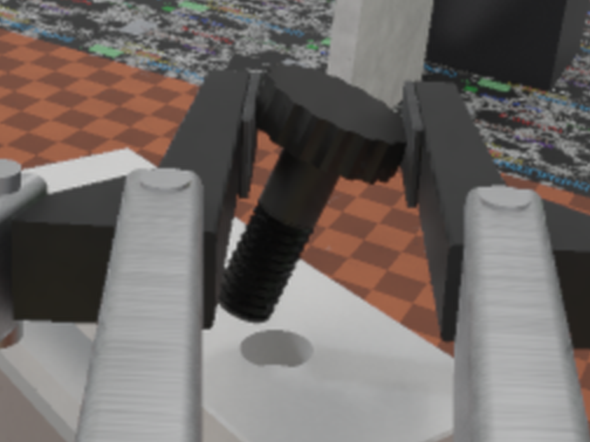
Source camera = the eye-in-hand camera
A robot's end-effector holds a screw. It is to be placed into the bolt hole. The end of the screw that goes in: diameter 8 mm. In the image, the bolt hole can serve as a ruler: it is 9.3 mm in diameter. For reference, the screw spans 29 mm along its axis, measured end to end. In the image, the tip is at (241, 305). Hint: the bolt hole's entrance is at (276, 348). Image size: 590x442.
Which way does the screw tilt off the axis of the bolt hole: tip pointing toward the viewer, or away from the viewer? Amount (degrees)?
0°

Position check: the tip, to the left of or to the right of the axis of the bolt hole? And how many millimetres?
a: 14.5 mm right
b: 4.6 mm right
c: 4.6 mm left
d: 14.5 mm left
c

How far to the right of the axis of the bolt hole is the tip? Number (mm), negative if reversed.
-4.6

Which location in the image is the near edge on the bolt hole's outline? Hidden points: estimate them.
(276, 368)

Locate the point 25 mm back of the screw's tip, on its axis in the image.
(326, 131)

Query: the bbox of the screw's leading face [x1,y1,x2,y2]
[213, 287, 270, 324]

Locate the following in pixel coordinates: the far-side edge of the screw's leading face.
(243, 290)

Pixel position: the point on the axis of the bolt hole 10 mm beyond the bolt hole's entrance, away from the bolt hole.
(280, 276)

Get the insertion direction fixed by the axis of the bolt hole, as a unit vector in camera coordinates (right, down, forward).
[-0.06, 0.96, 0.26]

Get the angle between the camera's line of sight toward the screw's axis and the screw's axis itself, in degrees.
63°

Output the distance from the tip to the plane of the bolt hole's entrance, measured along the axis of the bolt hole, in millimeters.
6.0 mm

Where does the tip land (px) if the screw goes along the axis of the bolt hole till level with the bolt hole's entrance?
(240, 348)
